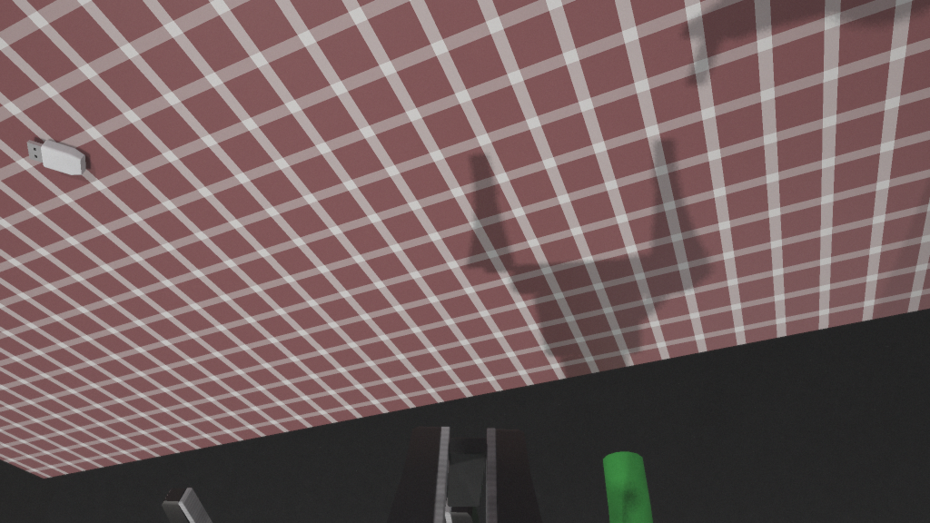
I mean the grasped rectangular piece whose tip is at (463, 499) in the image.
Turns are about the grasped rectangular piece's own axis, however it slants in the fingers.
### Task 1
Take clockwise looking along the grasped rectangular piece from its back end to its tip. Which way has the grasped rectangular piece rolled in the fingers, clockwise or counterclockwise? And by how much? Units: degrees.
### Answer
Counterclockwise, 3°
